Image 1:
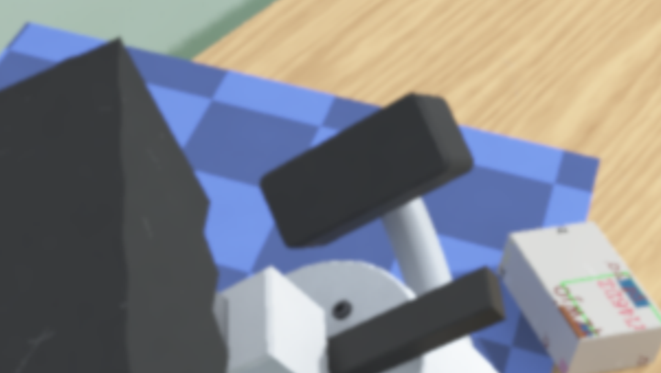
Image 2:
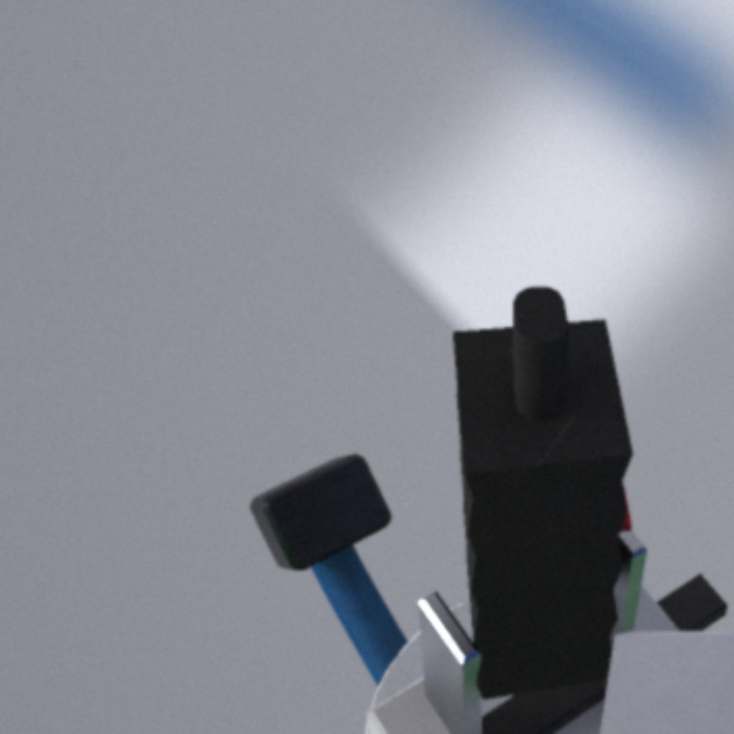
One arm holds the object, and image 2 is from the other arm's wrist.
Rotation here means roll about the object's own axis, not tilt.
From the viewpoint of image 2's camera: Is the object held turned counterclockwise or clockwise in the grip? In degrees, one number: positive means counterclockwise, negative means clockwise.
-26.8
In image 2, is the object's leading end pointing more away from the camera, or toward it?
toward
